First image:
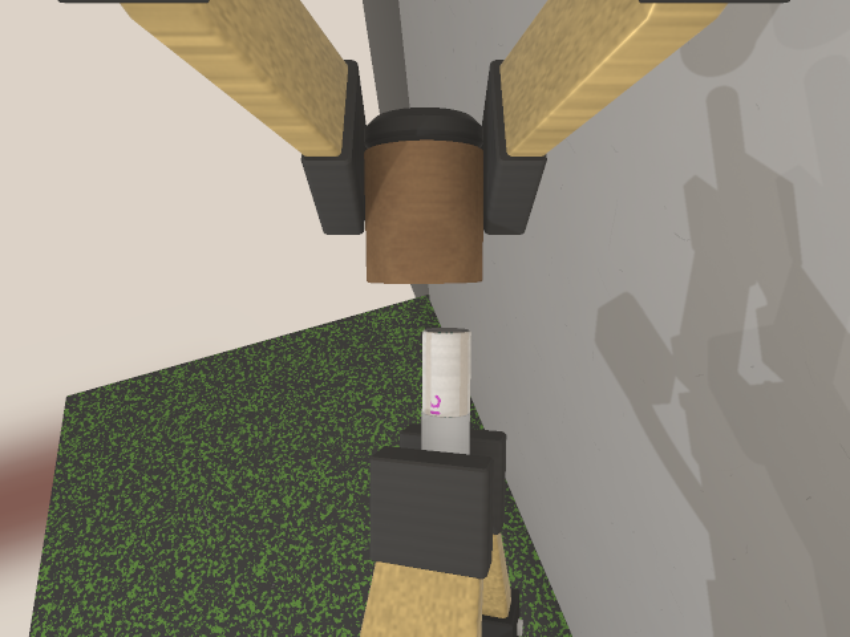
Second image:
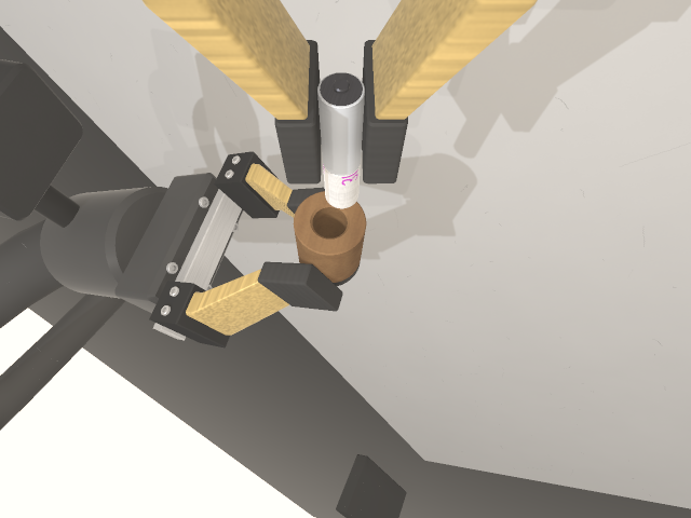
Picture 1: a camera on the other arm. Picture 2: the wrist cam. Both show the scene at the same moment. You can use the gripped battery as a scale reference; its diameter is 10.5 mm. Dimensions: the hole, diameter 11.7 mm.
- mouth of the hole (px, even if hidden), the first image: [424, 281]
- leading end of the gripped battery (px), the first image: [446, 329]
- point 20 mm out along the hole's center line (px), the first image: [425, 375]
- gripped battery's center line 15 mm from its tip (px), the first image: [446, 397]
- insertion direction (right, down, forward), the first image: [-0.01, -0.99, -0.10]
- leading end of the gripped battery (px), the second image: [341, 194]
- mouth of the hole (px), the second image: [330, 221]
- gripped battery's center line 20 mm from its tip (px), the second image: [341, 155]
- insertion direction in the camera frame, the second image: [-0.03, 0.40, 0.92]
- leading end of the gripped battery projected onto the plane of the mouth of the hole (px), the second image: [341, 211]
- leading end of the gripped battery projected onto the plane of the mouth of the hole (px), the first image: [446, 281]
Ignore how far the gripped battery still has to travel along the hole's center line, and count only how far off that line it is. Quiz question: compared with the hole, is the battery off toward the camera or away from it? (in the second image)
Away from it
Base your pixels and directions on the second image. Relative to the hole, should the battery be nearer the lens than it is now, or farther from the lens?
Nearer
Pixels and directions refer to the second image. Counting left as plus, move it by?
3.6 mm
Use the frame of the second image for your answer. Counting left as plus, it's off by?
-3.6 mm
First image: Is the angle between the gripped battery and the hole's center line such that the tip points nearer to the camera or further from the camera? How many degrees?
further, 2°
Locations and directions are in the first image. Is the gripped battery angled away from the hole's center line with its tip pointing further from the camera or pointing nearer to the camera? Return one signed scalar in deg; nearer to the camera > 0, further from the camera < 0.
-2
